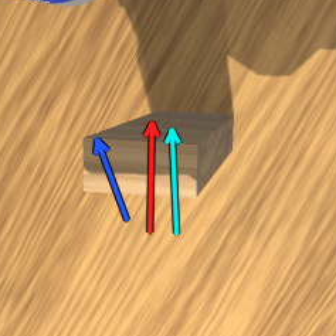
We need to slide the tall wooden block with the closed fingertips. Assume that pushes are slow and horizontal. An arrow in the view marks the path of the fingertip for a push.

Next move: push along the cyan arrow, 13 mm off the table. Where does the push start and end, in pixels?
From [176, 232] to [172, 130]

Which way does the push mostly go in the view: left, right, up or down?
up

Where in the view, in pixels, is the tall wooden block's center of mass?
[174, 145]

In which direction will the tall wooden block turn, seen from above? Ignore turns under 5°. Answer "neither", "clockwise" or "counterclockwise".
clockwise
